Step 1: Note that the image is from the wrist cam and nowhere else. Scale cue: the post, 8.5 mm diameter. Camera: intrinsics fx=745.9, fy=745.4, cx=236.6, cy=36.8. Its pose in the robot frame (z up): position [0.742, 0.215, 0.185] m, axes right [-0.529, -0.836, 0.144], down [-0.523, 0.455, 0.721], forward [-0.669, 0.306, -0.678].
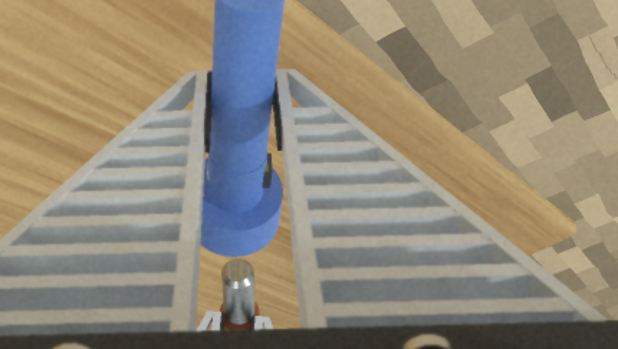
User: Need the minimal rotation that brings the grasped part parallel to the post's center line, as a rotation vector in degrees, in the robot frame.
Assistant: [1, 1, 4]
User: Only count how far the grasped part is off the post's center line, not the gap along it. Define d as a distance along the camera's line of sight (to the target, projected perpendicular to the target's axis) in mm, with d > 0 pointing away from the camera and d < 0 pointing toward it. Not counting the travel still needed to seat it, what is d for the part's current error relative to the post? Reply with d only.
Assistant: -4.1
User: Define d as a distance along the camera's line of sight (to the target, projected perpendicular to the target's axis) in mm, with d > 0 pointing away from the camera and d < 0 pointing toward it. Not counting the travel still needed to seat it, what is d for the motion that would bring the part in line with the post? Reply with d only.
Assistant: 4.1
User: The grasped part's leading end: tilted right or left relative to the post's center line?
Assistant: Left
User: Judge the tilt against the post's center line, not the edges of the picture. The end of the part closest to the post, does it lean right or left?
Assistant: It leans left.
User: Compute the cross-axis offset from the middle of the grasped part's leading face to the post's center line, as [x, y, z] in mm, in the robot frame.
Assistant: [-0.8, -0.6, -4.0]
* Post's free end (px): (237, 270)
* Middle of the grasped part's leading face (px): (233, 216)
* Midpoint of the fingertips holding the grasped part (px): (241, 80)
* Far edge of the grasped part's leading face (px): (231, 179)
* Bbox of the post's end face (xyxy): [225, 260, 249, 281]
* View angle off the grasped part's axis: 34.1°
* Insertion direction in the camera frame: [0.02, 0.75, 0.66]
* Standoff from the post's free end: 29.1 mm
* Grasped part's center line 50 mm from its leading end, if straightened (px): (225, 50)
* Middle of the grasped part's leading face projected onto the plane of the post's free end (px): (236, 285)
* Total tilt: 4.1°
